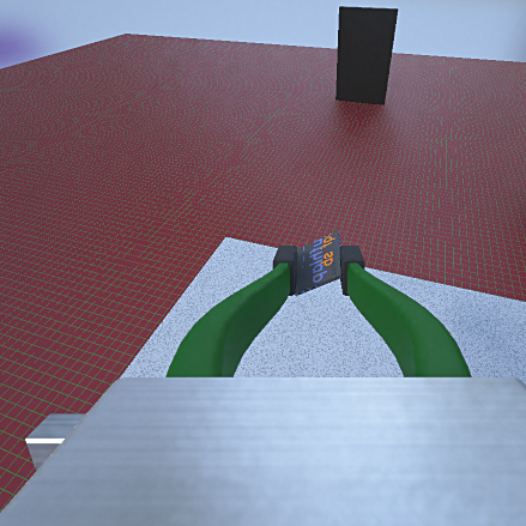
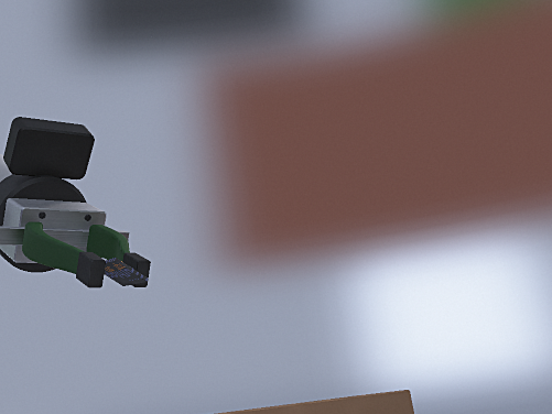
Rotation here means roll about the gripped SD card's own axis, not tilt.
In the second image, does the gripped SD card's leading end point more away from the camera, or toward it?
Toward

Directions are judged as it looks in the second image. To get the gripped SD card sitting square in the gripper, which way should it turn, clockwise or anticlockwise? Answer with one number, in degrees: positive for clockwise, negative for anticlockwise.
-30
